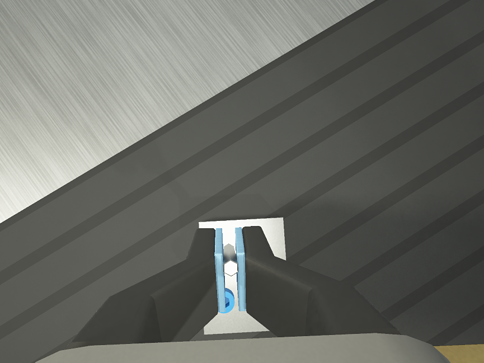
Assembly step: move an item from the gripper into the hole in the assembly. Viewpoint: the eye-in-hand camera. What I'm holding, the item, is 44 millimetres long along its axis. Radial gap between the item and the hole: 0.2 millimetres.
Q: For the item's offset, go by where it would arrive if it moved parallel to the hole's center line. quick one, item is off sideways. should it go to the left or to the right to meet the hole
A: to the left
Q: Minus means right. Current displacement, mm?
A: -2.2 mm
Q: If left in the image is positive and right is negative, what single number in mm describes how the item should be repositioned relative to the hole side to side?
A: +2.2 mm
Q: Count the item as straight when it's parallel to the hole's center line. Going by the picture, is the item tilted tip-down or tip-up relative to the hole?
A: tip-up
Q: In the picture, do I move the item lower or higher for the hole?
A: Move it lower in the picture.
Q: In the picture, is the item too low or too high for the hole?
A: It's too high in the picture.
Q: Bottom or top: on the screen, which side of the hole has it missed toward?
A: top
